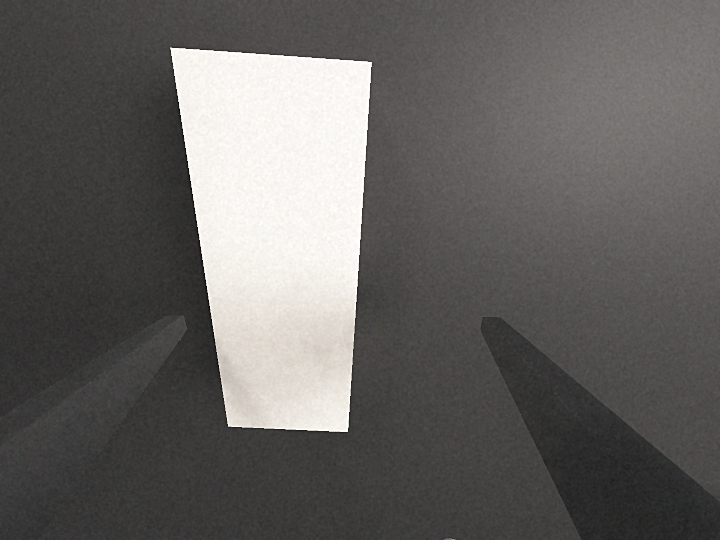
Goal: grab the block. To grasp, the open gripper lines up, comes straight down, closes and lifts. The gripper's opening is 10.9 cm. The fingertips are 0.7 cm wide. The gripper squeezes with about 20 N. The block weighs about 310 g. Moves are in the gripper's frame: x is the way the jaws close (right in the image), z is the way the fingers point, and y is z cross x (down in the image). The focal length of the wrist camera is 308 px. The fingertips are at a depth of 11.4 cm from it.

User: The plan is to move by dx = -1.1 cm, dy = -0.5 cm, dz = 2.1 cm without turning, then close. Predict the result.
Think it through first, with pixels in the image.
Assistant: Open fingertips: (183, 284) and (440, 285)
Their height above the table: 2.8 cm
Way in: clear.
The fingers overlap it by 1.1 cm from their tips.
Width at the pads: 5.7 cm
Once gripped, the pads press on it head-on.
Weight: about 310 g
Center of mass: (292, 269), 0.4 cm horizontally from the middle of where it's gripped
The pads can hold that.
Answer: It's held firmly, and lifts cleanly.

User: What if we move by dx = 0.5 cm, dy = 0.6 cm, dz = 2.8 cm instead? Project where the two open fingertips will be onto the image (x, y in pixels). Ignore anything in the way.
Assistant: (230, 300) and (467, 301)
